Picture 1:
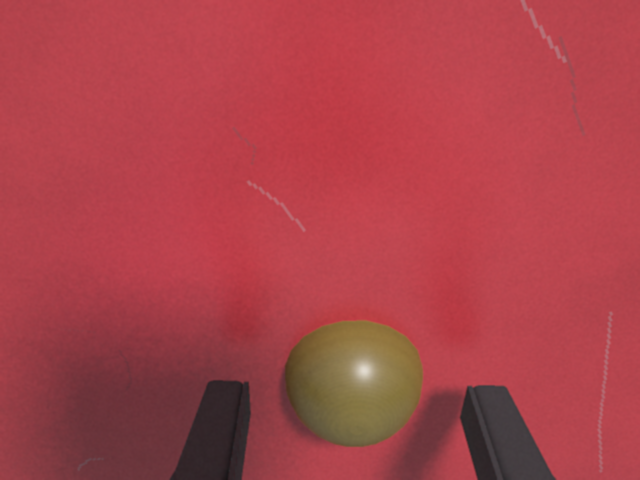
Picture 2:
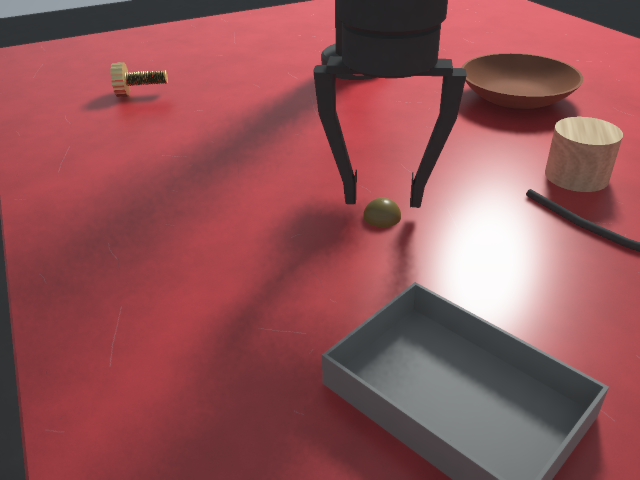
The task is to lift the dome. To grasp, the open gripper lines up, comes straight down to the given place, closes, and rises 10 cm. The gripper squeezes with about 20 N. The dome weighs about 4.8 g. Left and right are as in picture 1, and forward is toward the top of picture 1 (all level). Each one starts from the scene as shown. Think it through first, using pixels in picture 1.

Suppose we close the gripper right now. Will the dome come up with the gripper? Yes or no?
Open fingertips: [250, 397] and [463, 401]
Their height above the table: 1.1 cm
Way in: clear.
The fingers overlap it by 0.5 cm from their tips.
They meet a corner or a slope.
That's too steep for friction to hold.
Answer: No

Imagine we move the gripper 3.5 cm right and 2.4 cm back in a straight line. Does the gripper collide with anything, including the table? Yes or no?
Path of the gripper's tip: [356, 399] to [507, 471]
Height above the table: 1.1 cm to 1.1 cm
After 1.3 cm, a finger hits the dome at [303, 406].
Answer: Yes
